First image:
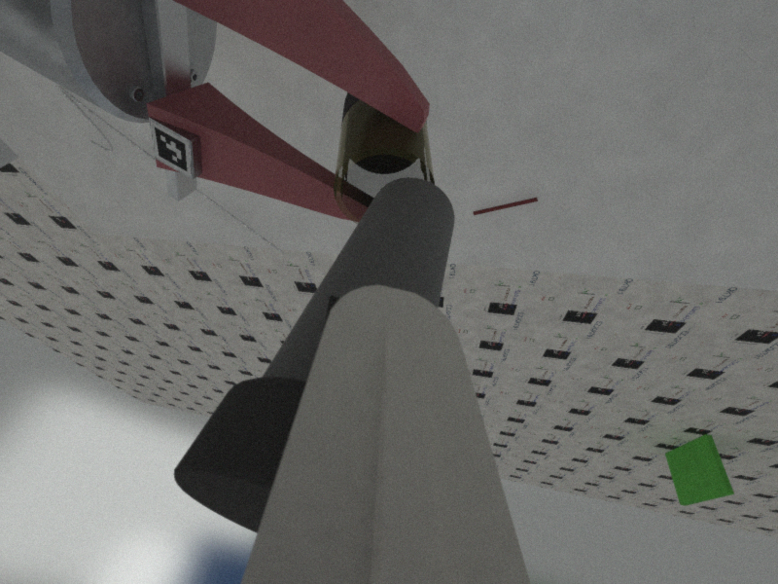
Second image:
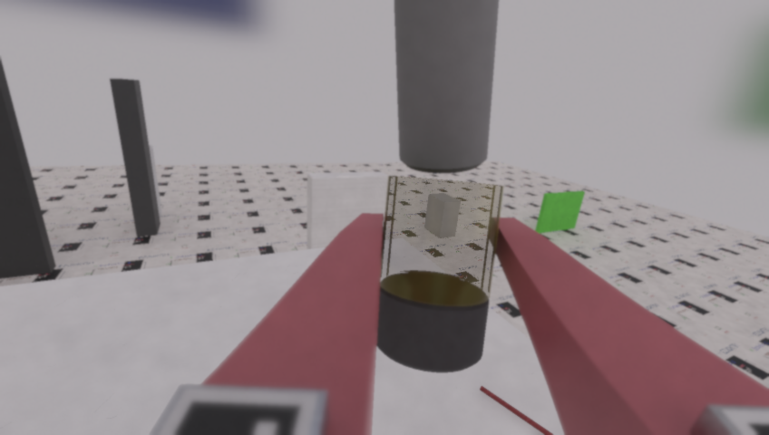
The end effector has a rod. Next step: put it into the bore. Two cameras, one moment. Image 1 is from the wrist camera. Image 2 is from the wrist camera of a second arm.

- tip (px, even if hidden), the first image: (412, 216)
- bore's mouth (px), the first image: (384, 194)
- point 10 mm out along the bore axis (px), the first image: (384, 215)
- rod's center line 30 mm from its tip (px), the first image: (391, 269)
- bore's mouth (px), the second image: (444, 180)
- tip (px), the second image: (442, 162)
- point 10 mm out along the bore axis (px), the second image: (448, 146)
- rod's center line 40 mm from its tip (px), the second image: (445, 21)
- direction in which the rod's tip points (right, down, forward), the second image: [0.05, 0.91, 0.42]
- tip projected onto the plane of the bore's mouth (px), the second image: (440, 181)
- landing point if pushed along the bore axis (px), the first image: (411, 204)
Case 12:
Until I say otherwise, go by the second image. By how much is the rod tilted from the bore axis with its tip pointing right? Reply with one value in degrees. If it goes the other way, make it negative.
4.8
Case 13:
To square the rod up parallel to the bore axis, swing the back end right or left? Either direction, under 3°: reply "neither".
right
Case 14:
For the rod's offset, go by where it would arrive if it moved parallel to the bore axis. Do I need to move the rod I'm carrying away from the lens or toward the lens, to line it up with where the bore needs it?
I need to move it toward the lens.
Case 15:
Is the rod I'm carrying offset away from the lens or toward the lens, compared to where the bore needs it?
It's offset away from the lens.
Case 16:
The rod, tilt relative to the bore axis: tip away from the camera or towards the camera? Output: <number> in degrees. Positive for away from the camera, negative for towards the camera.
20.0
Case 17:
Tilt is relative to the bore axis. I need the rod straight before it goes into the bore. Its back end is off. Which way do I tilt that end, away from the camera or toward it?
Away from the camera.
